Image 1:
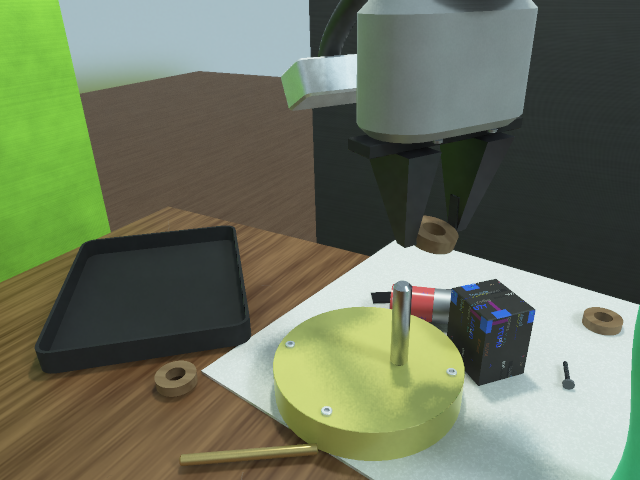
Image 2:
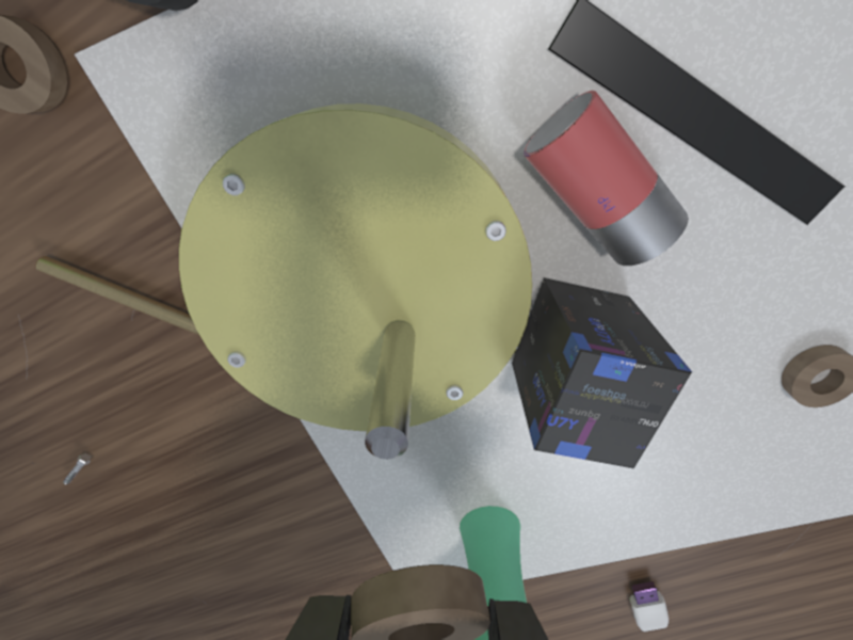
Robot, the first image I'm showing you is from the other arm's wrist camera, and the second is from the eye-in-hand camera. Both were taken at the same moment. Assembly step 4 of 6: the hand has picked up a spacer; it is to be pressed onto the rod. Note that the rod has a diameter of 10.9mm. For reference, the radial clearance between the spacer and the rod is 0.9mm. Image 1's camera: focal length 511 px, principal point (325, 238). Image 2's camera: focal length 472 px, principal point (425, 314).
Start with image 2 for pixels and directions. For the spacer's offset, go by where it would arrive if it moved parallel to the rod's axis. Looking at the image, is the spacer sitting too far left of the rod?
No
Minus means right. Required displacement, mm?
9.5 mm
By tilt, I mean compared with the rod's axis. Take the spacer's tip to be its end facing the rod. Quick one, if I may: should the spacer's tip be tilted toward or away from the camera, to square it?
Away
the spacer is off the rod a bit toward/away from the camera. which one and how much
away, 9.2 mm
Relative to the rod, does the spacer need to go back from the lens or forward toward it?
Forward toward the lens, 9.2 mm.
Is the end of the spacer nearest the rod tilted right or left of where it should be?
left
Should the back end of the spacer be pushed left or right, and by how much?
Left, 8.4°
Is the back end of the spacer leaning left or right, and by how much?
Right, 8.4°
